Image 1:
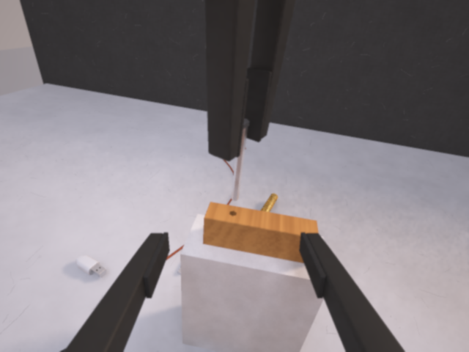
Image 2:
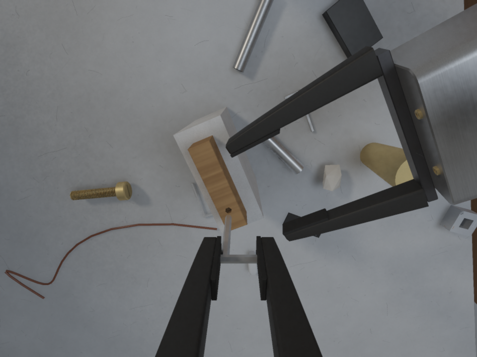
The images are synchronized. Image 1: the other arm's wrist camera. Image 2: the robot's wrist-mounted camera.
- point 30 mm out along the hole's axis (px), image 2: (226, 230)
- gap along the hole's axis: 11.8 mm
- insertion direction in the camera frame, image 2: [0.00, -0.33, 0.94]
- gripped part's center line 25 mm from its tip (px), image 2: (226, 236)
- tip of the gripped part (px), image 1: (234, 199)
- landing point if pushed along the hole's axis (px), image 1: (233, 213)
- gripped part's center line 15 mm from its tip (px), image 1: (237, 178)
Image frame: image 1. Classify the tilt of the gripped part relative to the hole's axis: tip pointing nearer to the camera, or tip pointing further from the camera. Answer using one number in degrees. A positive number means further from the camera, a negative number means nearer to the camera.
0
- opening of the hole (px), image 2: (228, 210)
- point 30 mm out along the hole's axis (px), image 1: (237, 172)
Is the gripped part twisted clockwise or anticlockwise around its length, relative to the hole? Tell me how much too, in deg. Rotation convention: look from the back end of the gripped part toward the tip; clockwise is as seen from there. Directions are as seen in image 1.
Unclear from this view: probably between 36° clockwise and 4° anticlockwise. I'd look again from closer, or from another side.
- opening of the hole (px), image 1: (232, 213)
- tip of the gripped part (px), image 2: (228, 217)
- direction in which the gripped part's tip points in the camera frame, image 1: [-0.09, 0.84, 0.54]
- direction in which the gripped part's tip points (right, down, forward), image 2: [0.00, -0.33, 0.94]
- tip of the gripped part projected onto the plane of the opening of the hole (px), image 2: (229, 210)
